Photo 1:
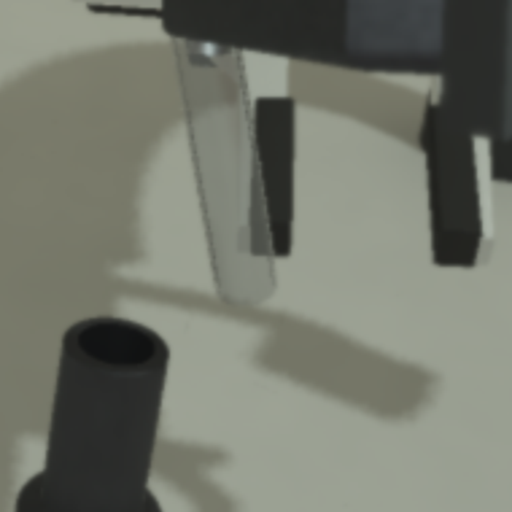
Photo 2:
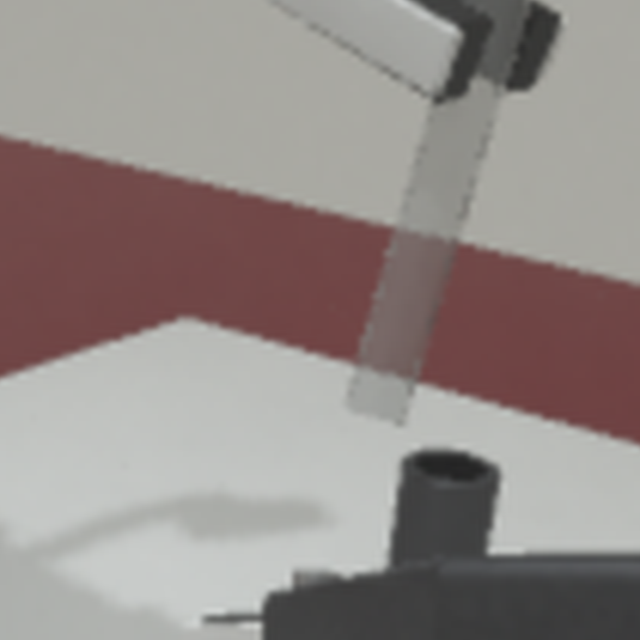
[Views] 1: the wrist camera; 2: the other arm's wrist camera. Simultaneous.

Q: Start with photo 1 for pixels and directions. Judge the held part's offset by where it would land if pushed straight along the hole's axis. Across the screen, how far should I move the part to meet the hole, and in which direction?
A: 19.8 mm to the left

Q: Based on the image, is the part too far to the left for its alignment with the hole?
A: No

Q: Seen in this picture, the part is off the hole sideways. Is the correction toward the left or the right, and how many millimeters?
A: Toward the left, 19.8 mm

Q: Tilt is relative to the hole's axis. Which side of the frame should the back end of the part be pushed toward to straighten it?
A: Right

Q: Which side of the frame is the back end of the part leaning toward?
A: Left

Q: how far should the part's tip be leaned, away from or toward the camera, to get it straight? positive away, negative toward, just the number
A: -12.1°

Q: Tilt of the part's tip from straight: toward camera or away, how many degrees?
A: Away, 12.1°

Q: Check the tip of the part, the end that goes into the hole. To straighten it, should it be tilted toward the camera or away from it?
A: Toward the camera

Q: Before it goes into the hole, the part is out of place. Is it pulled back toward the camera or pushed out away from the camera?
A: Pushed out

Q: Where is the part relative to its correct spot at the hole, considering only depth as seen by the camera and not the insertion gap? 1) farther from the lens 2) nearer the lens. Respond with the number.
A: 1
